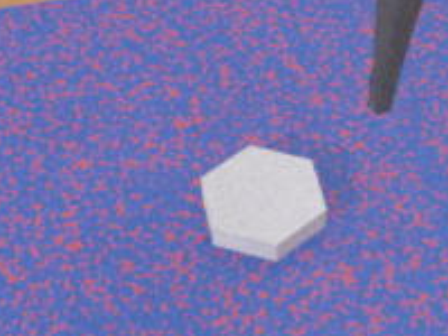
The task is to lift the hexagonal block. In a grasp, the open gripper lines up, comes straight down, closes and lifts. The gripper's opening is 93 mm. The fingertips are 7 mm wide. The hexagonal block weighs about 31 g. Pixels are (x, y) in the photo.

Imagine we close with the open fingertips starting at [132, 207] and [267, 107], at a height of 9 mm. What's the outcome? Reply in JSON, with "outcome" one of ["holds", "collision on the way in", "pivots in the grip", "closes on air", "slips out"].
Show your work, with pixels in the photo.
Way in: clear.
Between the pads: nothing. They close 9 mm to the side of it.
Answer: {"outcome": "closes on air"}
